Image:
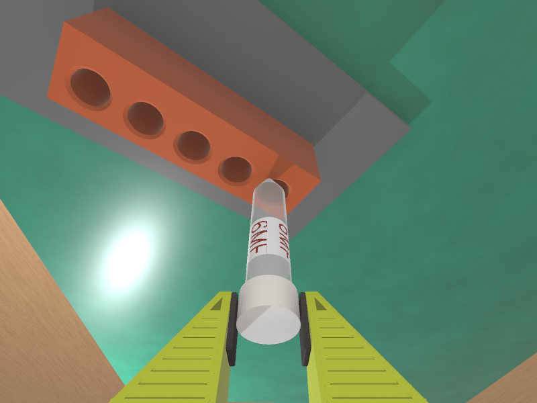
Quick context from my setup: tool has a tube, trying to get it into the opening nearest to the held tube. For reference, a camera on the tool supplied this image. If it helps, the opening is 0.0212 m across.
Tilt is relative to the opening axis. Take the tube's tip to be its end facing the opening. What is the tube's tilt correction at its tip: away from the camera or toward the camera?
The tip needs 6° toward the camera.

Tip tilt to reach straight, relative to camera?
6° toward the camera.

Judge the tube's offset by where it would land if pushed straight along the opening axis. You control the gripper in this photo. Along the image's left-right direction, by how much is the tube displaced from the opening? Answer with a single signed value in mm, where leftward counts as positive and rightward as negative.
+3.8 mm

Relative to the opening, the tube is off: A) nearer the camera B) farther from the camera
A

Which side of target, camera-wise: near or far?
Near.
